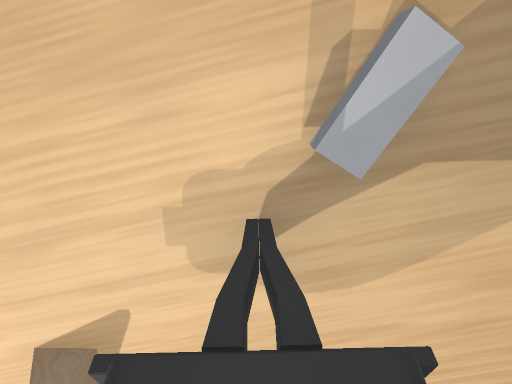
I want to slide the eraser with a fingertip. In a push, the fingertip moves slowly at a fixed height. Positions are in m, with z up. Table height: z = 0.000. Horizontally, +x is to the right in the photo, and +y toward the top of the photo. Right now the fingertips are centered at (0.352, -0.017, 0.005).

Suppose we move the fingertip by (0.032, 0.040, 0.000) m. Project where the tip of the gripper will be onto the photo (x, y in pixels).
(331, 151)

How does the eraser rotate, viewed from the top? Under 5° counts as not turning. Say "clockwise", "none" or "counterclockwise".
none
